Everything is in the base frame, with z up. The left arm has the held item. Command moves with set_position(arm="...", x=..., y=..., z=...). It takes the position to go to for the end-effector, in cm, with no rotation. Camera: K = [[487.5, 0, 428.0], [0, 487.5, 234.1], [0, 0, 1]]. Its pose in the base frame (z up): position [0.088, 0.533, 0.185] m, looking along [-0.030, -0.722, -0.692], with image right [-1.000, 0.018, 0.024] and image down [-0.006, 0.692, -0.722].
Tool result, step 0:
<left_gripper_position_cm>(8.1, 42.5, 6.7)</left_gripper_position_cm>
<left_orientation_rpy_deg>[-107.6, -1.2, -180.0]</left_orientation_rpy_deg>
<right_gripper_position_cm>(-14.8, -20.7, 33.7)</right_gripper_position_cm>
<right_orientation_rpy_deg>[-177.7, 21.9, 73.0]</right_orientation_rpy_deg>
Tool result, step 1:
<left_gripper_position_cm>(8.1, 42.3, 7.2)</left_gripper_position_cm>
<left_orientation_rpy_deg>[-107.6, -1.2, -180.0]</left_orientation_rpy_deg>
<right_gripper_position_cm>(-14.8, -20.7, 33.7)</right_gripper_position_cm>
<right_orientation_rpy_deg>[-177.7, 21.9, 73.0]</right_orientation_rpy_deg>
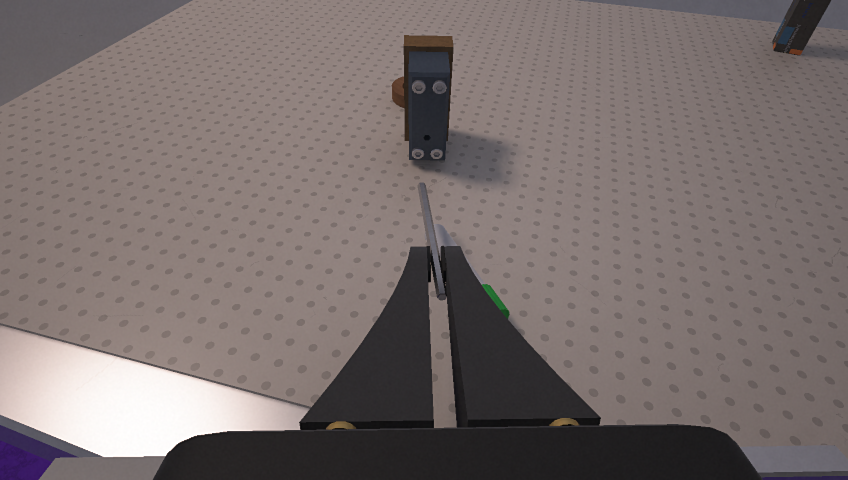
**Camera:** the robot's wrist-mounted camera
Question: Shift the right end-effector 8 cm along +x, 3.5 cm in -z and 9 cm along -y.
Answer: set_position(arm="right", x=-6.8, y=-29.7, z=30.2)
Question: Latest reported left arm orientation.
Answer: [-107.6, -1.2, -180.0]
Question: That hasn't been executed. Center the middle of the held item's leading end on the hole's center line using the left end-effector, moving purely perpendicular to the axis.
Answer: set_position(arm="left", x=7.8, y=42.3, z=6.6)
